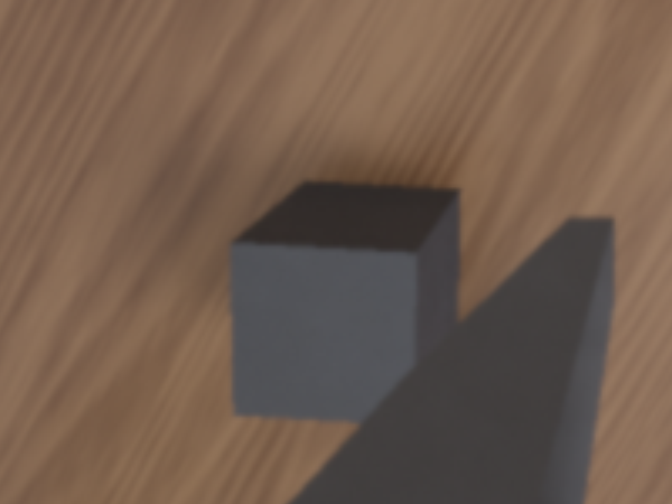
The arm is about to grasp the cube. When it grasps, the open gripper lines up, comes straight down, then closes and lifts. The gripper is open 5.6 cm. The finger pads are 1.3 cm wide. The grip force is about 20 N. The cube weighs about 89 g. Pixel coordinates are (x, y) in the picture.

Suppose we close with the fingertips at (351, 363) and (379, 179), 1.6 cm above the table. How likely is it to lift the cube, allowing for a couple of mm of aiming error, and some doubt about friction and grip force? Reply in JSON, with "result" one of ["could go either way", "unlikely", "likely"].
{"result": "could go either way"}
